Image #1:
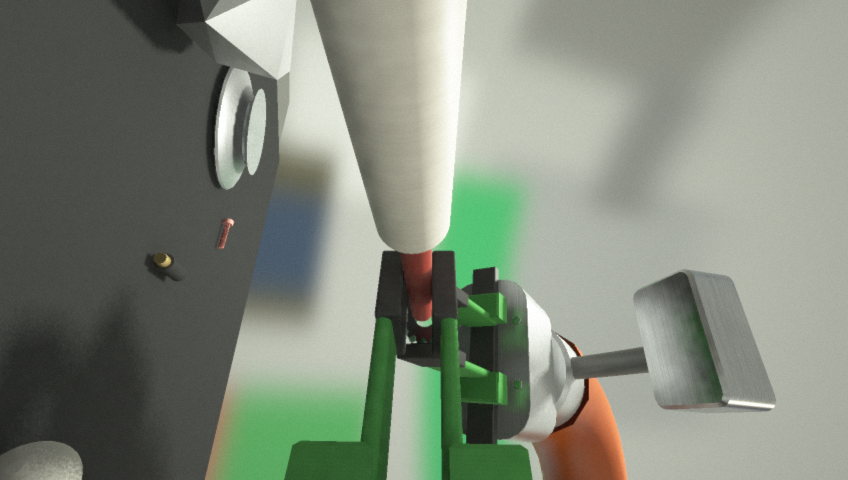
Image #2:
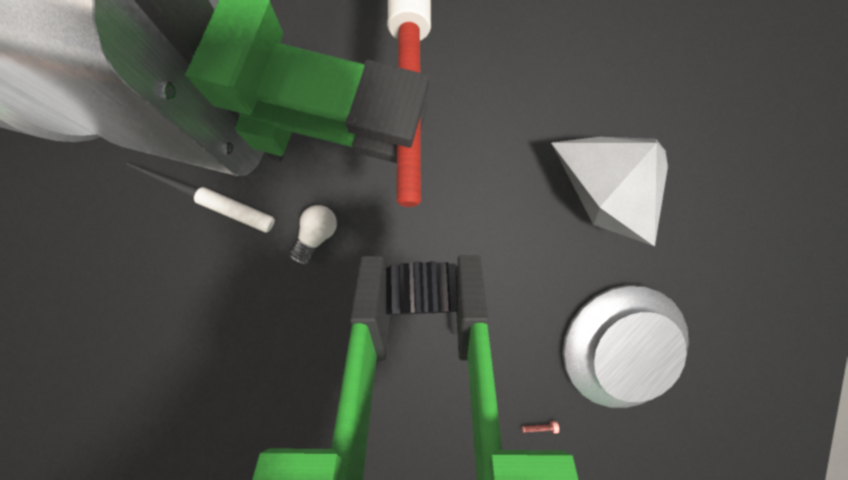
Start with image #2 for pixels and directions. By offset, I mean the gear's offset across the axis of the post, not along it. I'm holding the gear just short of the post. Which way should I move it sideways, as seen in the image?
Left.

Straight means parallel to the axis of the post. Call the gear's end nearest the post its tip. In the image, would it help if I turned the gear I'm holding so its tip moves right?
Yes

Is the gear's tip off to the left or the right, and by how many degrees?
The left, 2°

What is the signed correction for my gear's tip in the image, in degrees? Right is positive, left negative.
2°
